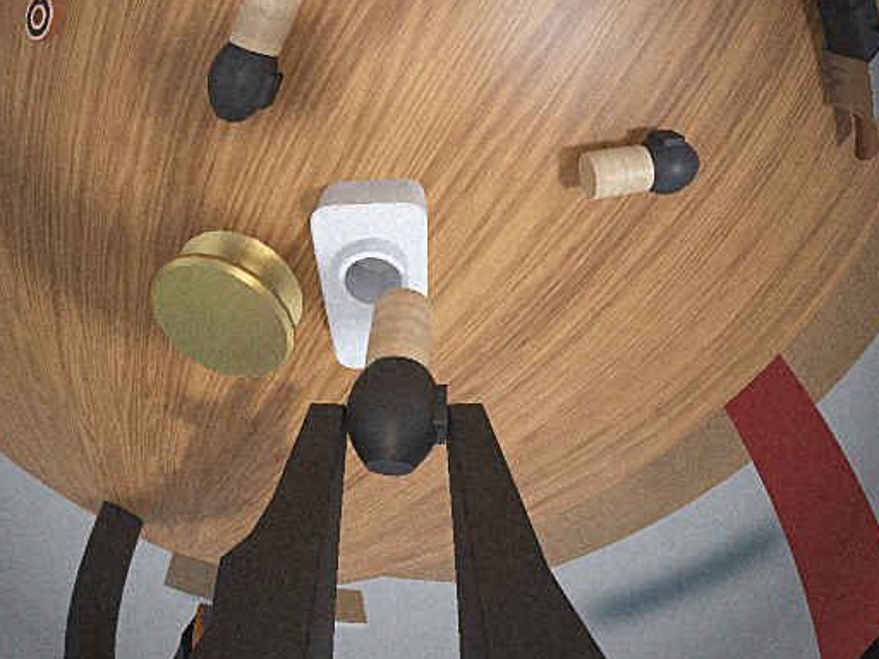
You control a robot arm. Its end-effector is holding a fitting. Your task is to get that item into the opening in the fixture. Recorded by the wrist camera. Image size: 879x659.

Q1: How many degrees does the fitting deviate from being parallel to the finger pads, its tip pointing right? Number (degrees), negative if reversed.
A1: 4
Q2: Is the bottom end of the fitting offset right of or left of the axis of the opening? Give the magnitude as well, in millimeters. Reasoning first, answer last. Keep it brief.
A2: Tip at (403, 308), opening at (373, 282)
Gap along the axis ≈ 11.8 mm
Pushed straight in, it lands at (403, 281)
Its miss has a component of 30.5 px right
Scale that way ≈ 3.52 px/mm
Offset = 30.5 / 3.52 = 8.7 mm
Answer: right, 8.7 mm
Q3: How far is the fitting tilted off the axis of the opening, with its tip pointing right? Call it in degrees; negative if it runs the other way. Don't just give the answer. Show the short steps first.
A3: Tip at (403, 308)
30 mm back along its center line: (394, 410)
If it were straight, that would be at (401, 402)
The difference has a component of 5.1 px left
At about 4.91 px/mm, that's 5.1 / 4.91 = 1.0 mm
Its tail end leans asin(1.0 / 30) = 2° that way, so its tip points right
Answer: 2
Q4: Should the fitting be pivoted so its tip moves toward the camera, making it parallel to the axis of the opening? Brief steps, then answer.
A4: Tip at (403, 308)
30 mm back along its center line: (394, 410)
If it were straight, that would be at (401, 402)
The difference has a component of 9.1 px away from the camera
At about 2.78 px/mm, that's 9.1 / 2.78 = 3.3 mm
Its tail end leans asin(3.3 / 30) = 6° that way, so its tip points toward the camera
Answer: no
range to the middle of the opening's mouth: 10.9 cm
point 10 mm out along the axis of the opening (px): (370, 304)
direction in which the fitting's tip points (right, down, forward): [0.07, -0.61, 0.79]
